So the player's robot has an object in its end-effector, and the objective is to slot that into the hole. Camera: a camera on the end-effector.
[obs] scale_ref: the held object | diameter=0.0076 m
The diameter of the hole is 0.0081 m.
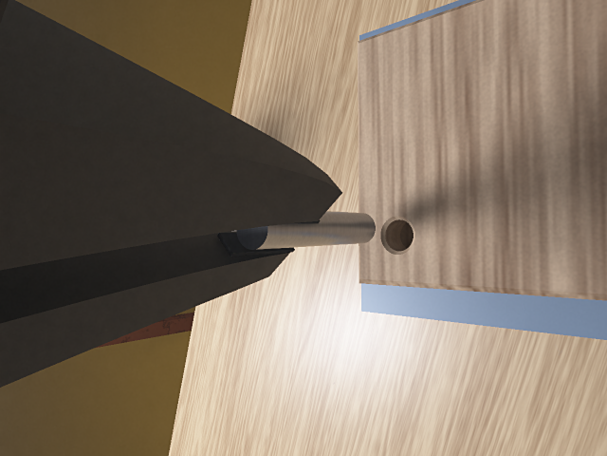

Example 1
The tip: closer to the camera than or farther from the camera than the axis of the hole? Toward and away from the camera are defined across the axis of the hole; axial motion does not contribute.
Farther

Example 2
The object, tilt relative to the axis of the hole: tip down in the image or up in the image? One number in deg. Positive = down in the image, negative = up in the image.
-1

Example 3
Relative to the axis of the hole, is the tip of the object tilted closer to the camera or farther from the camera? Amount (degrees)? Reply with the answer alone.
5° farther

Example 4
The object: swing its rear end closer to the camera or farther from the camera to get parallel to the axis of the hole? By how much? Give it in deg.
5° farther

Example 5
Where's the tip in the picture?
[361, 228]

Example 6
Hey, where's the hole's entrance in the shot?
[397, 235]

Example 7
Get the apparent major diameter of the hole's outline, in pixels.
32

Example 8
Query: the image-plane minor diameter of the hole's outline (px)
28

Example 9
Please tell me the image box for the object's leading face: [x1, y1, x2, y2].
[348, 212, 375, 243]

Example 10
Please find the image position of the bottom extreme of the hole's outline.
[397, 251]

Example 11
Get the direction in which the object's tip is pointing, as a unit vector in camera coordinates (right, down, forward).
[0.59, 0.00, 0.81]

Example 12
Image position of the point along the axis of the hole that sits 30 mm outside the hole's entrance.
[324, 234]

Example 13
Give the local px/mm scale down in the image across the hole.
3.9

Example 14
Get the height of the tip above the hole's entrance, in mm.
9.1

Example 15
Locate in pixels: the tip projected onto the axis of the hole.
[378, 235]

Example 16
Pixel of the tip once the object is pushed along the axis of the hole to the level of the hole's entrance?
[381, 228]
